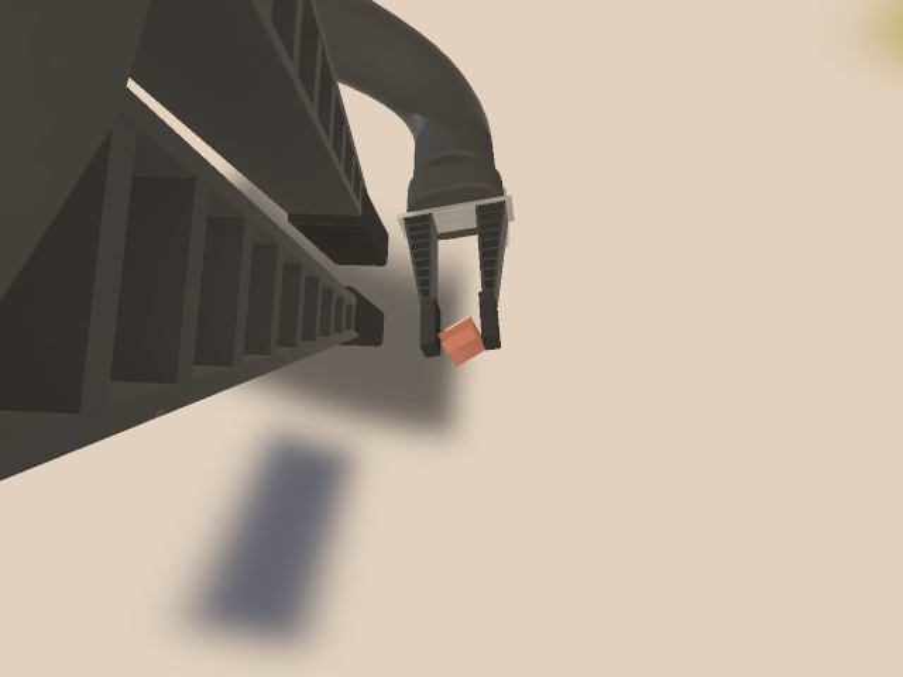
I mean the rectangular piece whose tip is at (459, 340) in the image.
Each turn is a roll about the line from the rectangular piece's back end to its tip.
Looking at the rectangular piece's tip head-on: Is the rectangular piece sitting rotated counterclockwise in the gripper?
yes
